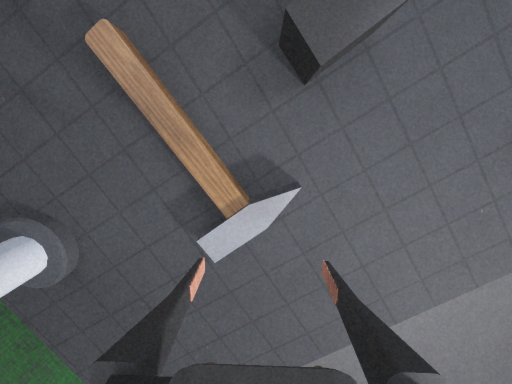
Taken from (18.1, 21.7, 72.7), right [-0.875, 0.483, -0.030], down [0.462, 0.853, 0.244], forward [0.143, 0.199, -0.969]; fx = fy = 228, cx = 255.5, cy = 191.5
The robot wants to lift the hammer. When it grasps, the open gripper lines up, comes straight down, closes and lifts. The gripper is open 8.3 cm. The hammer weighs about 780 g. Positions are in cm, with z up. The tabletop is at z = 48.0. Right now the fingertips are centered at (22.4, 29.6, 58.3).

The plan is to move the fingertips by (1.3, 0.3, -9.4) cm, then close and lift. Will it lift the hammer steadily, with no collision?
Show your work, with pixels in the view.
Open fingertips: (217, 225) and (291, 226)
Their height above the table: 0.9 cm
Way in: a finger hits the hammer at (213, 237).
Answer: No.

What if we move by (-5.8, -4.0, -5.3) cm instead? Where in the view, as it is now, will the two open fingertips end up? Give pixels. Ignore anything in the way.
(251, 166) and (348, 167)

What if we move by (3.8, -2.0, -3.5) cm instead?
(165, 241) and (261, 243)

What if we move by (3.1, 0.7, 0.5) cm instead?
(172, 292) and (288, 296)

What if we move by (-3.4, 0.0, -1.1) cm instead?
(247, 236) and (361, 238)
